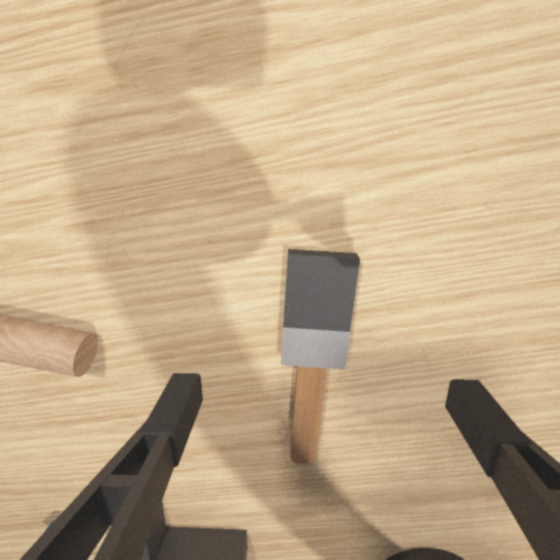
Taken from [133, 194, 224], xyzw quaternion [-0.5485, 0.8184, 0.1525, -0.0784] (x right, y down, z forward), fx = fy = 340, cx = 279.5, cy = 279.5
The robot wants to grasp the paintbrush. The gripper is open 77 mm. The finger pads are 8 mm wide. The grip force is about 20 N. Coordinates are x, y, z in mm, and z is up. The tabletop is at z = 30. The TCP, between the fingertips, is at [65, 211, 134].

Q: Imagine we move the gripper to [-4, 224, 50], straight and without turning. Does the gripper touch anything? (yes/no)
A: no

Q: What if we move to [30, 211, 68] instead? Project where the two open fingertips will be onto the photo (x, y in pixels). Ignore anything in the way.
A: [263, 361] and [410, 364]

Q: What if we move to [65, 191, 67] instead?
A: [272, 290] and [430, 292]

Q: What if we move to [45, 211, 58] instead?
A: [253, 328] and [396, 330]

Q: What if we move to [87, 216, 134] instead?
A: [153, 336] and [411, 341]

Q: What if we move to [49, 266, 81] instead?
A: [147, 378] and [299, 381]

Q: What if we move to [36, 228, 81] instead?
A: [225, 376] and [381, 379]

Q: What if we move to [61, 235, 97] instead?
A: [179, 358] and [356, 362]
